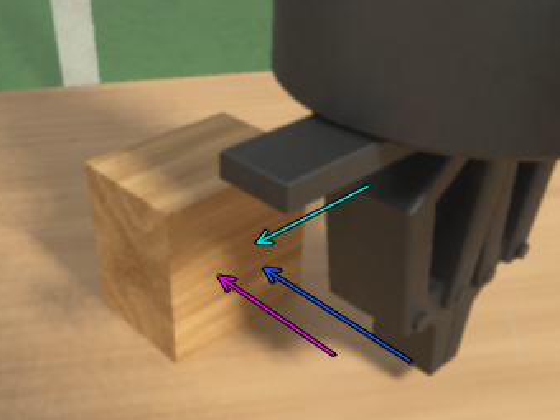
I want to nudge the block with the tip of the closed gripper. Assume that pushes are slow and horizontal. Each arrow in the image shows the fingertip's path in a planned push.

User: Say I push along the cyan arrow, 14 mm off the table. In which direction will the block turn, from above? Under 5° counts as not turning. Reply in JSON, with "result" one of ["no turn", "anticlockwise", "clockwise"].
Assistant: {"result": "no turn"}
